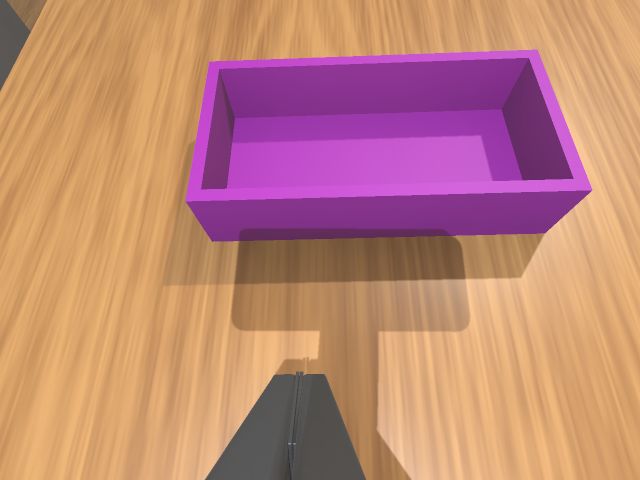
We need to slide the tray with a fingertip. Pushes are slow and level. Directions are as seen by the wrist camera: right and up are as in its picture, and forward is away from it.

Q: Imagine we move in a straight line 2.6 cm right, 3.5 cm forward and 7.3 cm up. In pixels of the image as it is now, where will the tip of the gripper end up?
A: [379, 140]

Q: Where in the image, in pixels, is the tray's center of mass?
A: [373, 152]

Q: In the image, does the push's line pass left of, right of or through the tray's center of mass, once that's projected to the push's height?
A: Through it

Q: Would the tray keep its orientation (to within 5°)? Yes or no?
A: Yes

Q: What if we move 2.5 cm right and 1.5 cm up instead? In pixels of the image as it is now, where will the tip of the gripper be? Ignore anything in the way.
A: [399, 331]
